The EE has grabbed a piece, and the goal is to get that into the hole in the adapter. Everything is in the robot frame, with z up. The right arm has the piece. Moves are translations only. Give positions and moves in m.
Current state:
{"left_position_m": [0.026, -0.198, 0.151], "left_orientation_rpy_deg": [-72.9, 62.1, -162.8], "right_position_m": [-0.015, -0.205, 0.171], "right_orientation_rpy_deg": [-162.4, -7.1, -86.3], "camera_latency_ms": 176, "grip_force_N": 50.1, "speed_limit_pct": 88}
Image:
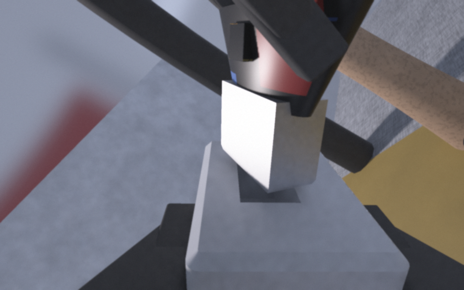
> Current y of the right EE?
-0.205

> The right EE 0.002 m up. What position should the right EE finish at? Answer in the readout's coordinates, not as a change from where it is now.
[-0.015, -0.205, 0.173]
